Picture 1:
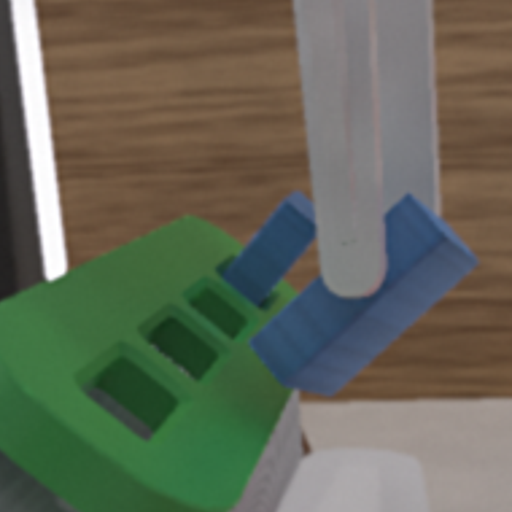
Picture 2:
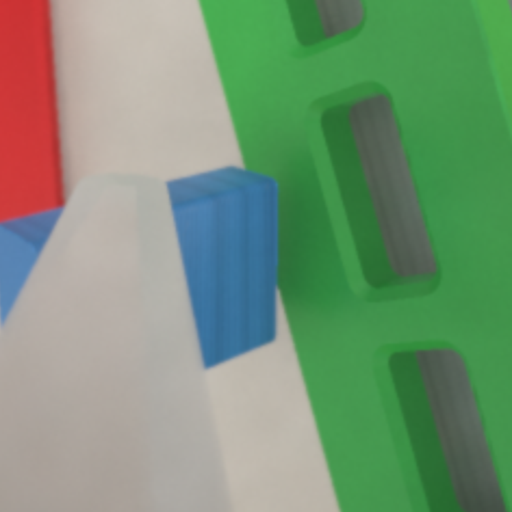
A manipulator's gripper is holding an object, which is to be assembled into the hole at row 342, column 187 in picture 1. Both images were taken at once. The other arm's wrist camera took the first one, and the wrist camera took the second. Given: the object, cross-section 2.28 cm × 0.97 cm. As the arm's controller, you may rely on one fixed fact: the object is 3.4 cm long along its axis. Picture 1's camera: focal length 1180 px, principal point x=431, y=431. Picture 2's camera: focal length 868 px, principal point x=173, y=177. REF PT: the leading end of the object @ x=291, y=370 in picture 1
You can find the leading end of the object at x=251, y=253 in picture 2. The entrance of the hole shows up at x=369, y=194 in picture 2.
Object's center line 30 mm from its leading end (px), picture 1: x=426, y=247
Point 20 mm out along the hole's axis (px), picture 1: x=265, y=247
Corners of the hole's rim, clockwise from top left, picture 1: x=142, y=334, x=176, y=307, x=226, y=348, x=199, y=380
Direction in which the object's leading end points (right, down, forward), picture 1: [-0.74, 0.65, 0.18]
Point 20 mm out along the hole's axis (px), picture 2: x=264, y=226
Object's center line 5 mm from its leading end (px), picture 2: x=223, y=263
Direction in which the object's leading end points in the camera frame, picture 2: [0.79, -0.19, 0.59]
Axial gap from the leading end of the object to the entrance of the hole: 6.5 mm
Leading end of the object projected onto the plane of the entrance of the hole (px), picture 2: x=283, y=243
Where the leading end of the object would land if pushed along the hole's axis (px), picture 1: x=267, y=399
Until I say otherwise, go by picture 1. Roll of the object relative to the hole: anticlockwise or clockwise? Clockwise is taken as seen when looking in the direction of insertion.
Clockwise
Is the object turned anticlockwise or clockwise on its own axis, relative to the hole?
Clockwise
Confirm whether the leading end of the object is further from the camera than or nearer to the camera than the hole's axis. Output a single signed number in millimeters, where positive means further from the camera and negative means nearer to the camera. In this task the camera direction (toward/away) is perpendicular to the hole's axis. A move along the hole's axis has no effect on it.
3.9
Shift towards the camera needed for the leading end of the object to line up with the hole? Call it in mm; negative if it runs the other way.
3.9
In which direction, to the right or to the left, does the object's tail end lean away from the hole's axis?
Right
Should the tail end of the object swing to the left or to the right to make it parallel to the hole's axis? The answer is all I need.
Left
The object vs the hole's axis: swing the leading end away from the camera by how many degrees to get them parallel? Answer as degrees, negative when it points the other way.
0
